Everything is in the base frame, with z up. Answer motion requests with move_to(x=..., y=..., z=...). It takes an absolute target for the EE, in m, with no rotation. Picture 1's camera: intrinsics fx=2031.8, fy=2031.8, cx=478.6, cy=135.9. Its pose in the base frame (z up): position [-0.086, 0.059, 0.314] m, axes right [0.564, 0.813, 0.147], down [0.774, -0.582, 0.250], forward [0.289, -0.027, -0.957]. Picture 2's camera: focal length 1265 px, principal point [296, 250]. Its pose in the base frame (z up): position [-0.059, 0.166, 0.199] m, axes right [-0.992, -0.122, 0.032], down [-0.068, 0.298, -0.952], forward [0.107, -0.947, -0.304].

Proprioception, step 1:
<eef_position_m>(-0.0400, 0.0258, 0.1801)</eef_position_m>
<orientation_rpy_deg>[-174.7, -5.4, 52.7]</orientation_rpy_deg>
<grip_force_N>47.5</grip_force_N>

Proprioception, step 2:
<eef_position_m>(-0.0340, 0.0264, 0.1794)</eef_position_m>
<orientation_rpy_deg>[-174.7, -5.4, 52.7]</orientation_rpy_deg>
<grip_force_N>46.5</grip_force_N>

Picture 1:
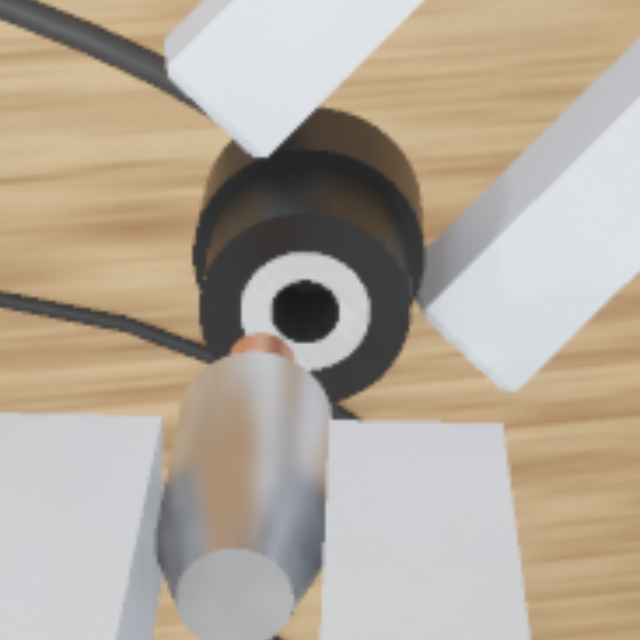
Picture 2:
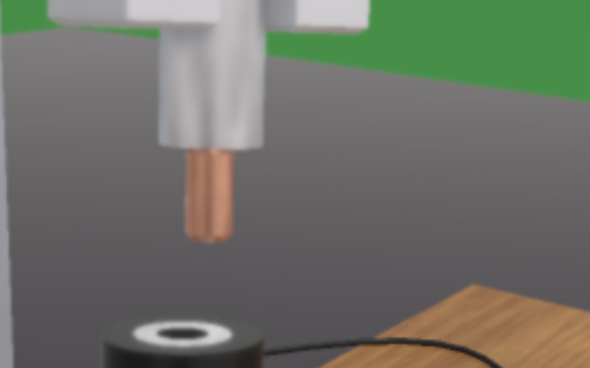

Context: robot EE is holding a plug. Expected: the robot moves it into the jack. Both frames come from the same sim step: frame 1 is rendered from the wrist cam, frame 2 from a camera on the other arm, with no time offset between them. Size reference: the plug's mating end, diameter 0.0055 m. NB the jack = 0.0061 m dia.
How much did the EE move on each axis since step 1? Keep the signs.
(0.0060, 0.0006, -0.0007)
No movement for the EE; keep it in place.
move_to(x=-0.0340, y=0.0264, z=0.1794)
